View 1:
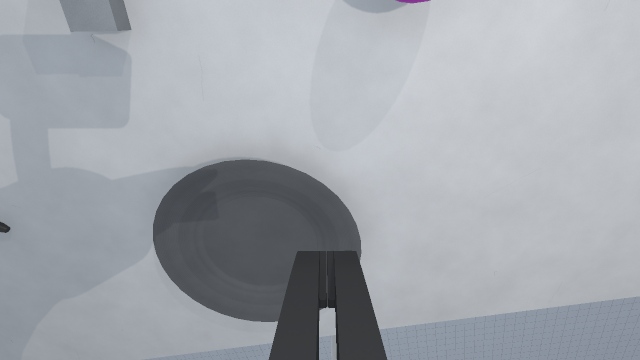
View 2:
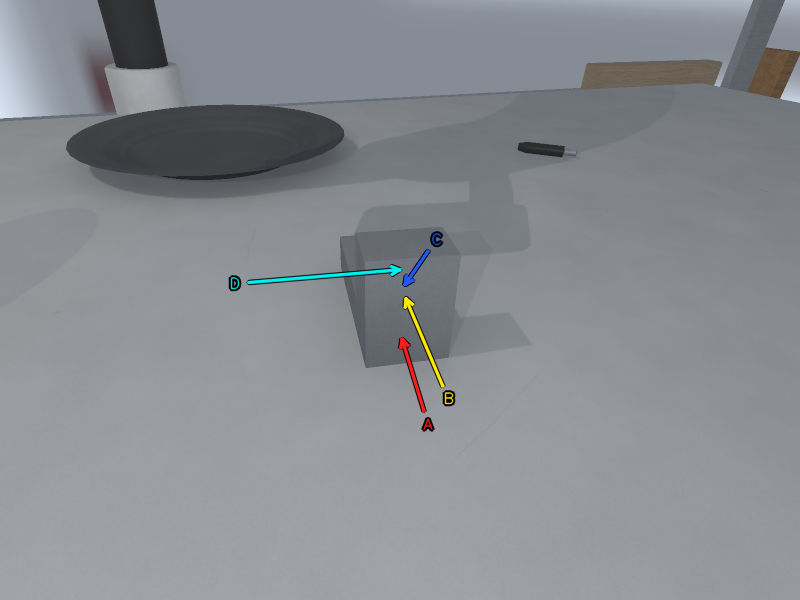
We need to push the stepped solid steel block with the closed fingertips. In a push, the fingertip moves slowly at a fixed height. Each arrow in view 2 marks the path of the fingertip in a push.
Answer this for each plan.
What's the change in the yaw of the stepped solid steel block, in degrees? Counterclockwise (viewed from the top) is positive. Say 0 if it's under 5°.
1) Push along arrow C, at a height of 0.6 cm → 25
